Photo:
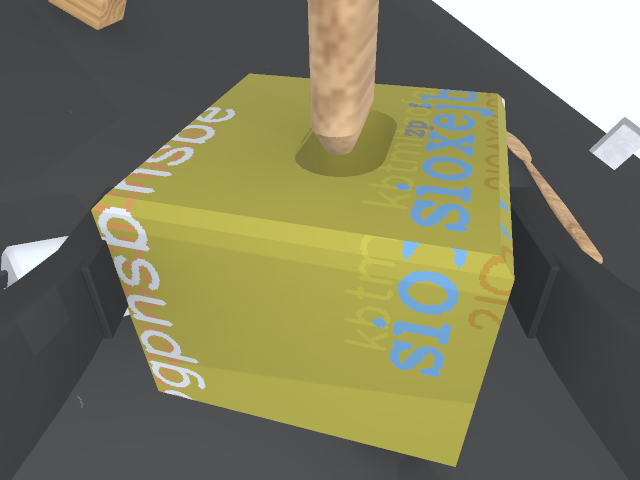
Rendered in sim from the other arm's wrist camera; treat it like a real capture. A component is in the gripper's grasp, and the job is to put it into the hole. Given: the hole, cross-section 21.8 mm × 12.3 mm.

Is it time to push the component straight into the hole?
Yes. It's lined up and straight, so guide it straight in.
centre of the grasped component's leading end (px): [344, 139]
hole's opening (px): [348, 138]
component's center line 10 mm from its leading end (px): [345, 67]
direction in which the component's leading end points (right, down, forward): [0.02, 0.79, 0.61]
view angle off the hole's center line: 64°
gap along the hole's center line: 0.2 mm
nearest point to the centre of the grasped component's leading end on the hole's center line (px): [348, 137]
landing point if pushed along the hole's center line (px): [344, 140]
